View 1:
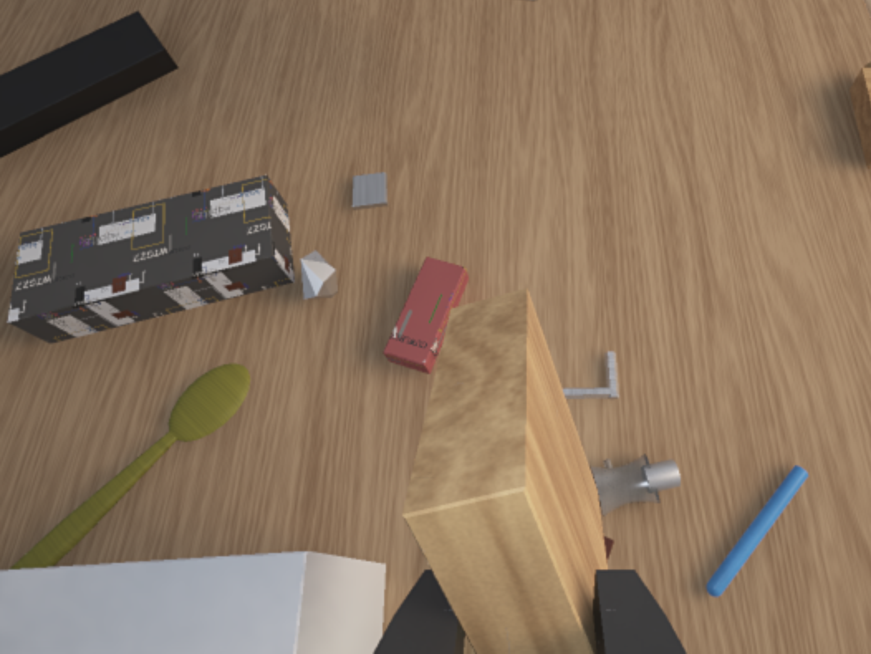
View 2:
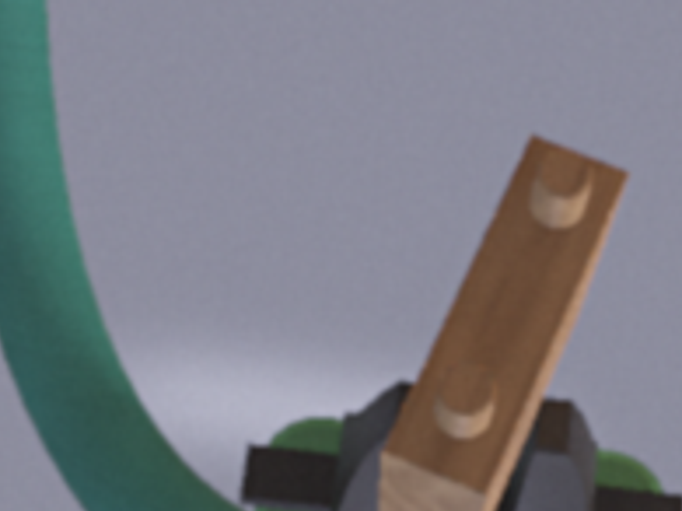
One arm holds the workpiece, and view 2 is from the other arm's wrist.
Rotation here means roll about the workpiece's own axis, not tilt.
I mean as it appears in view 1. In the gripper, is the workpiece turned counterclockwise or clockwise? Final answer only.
Counterclockwise
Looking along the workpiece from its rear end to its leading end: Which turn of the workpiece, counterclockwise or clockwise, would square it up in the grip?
Clockwise
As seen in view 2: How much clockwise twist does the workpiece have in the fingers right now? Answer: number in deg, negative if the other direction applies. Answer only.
+17
